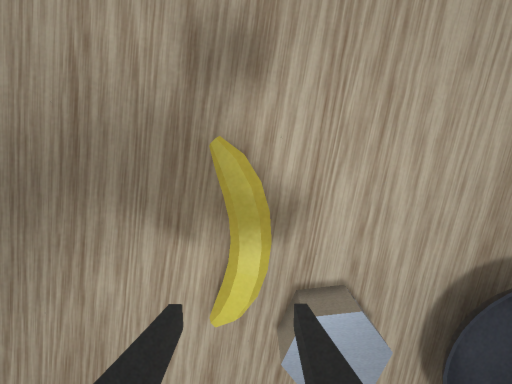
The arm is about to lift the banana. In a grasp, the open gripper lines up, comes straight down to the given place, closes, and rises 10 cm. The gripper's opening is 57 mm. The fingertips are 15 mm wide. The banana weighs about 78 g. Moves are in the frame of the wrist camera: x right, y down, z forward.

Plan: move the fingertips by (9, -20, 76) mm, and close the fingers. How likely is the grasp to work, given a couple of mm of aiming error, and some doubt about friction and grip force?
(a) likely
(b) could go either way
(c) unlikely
a

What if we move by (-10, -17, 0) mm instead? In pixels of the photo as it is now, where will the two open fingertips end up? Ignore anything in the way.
(163, 281) and (274, 280)

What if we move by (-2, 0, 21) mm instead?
(188, 298) and (284, 298)
